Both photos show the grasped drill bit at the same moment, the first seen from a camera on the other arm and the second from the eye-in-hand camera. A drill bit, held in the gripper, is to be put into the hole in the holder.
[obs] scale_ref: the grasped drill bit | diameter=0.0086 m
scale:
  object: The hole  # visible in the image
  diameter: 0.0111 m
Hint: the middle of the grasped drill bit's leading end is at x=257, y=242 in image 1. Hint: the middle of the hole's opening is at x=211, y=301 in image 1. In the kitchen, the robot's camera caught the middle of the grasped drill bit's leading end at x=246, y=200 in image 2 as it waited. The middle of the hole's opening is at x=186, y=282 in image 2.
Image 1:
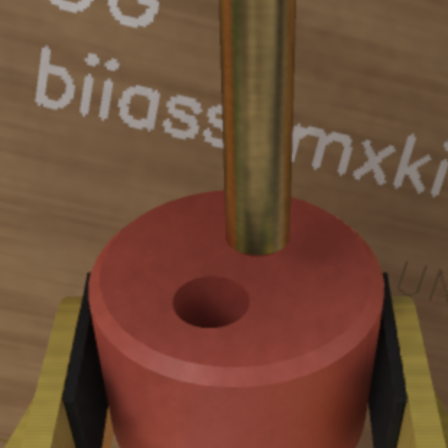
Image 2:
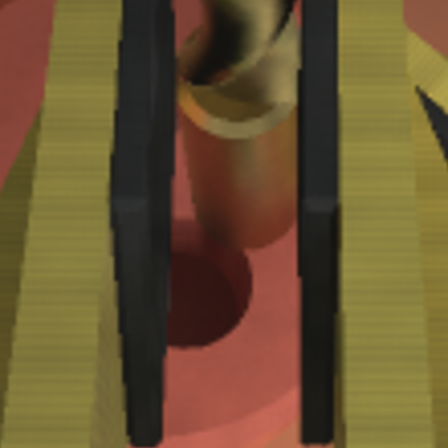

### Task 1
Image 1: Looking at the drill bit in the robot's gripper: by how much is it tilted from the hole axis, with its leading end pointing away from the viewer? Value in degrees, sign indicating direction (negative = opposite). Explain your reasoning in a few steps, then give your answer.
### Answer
If it were straight, the drill bit would be seen about 52° from end-on
It's seen about 58° from end-on
Its tail end leans 58 - 52 = 6° away from the viewer, so its leading end points toward the viewer
Final answer: -6
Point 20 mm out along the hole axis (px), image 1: x=205, y=184
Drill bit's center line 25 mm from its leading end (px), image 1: x=257, y=59
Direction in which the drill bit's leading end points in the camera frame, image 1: [0.00, 0.78, 0.63]
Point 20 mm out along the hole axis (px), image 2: x=197, y=245
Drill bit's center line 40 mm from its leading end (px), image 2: x=236, y=51
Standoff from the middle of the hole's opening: 10.6 mm
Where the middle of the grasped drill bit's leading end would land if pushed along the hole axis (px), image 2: x=238, y=222
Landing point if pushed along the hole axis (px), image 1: x=257, y=300

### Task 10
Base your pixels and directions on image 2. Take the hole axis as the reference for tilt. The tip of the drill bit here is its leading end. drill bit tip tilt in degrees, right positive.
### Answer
5

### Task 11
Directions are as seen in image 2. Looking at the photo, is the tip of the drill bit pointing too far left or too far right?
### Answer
It's pointing too far right.
